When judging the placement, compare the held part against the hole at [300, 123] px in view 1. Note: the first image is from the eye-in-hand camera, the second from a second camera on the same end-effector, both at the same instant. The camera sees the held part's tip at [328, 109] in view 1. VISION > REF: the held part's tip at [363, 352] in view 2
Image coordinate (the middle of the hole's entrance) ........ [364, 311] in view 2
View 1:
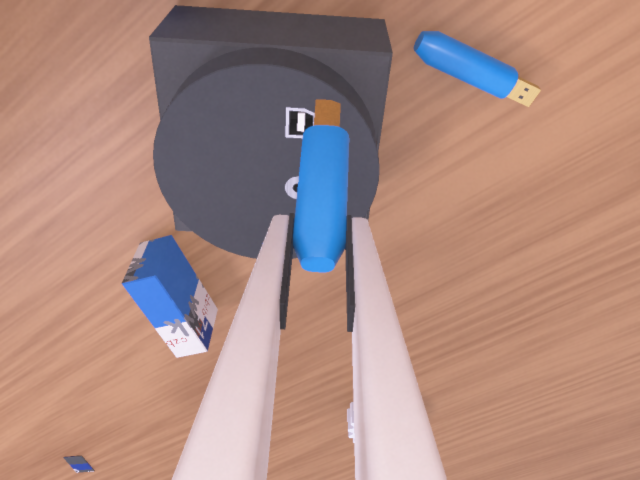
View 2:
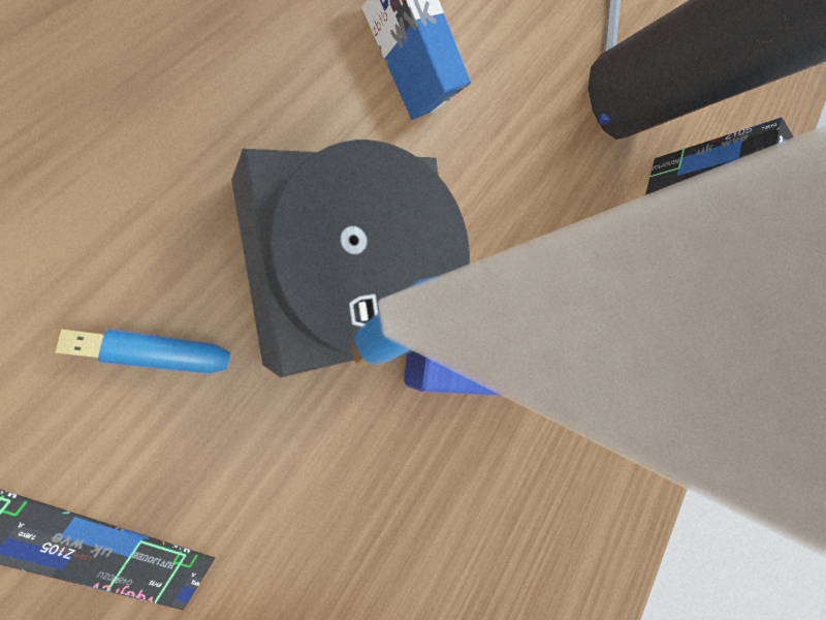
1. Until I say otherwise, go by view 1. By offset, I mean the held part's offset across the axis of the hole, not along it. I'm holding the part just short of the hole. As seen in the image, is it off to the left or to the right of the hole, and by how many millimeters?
To the right, 8 mm
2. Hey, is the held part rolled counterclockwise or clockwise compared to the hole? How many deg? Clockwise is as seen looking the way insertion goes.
Counterclockwise, 2°
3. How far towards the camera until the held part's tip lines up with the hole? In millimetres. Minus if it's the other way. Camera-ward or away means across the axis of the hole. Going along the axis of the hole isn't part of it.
-12
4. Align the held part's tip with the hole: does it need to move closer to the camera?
No
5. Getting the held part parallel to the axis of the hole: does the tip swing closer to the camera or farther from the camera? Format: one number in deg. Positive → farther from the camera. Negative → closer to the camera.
+18
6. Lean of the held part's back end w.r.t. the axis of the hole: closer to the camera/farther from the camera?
Farther
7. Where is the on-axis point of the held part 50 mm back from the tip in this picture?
[318, 252]
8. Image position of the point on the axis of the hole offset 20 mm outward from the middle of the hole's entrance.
[297, 153]
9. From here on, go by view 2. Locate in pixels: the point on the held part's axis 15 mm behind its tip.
[381, 340]
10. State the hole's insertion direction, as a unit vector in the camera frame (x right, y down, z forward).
[-0.50, 0.00, 0.86]
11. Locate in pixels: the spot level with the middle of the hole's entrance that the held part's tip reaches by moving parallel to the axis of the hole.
[347, 348]
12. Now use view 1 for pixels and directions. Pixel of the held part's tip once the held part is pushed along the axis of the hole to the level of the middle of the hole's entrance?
[328, 90]
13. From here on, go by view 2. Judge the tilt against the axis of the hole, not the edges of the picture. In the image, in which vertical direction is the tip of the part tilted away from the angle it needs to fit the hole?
Down
